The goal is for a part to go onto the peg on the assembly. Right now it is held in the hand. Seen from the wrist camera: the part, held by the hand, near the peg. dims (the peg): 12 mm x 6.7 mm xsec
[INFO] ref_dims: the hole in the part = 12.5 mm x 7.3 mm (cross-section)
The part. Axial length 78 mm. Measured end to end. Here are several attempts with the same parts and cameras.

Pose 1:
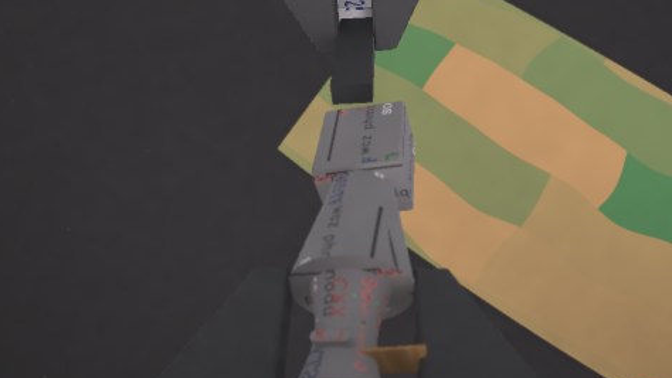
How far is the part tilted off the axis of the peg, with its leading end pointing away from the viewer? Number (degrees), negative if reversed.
-1

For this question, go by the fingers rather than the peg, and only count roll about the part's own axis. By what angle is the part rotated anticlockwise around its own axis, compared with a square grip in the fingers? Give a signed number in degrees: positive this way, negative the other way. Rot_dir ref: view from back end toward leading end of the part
13

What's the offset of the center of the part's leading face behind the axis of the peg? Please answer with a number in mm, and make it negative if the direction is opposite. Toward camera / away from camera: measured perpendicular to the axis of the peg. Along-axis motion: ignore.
2.6

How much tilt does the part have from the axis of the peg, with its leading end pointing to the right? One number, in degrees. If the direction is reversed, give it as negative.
3

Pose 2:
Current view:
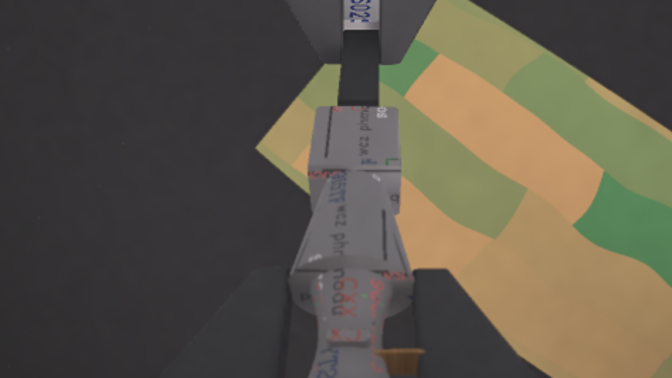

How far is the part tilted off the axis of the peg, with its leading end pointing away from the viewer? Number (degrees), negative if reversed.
0

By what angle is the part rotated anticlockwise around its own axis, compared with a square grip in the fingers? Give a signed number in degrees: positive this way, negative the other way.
0

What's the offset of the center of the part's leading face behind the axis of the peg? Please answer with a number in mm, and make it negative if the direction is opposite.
0.0

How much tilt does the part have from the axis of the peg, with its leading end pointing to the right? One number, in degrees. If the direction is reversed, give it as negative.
0
